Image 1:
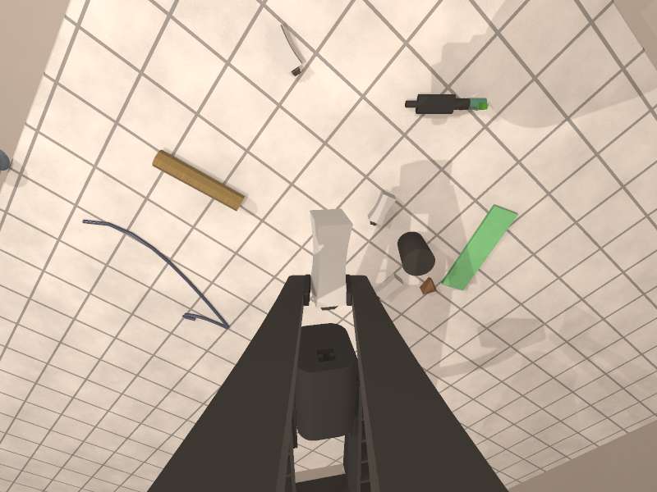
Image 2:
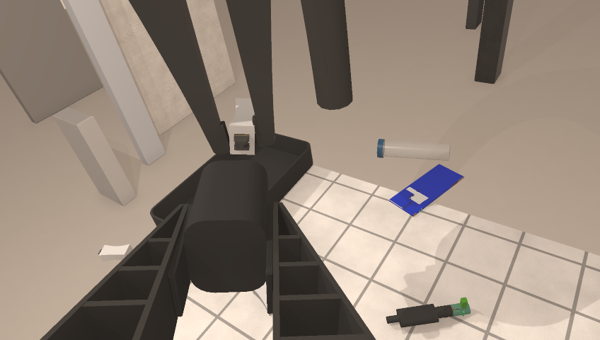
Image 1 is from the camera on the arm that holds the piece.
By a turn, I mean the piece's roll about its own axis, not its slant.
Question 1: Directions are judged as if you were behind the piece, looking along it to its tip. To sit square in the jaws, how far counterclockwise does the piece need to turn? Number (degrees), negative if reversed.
-12.4
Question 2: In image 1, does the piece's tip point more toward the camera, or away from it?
Away
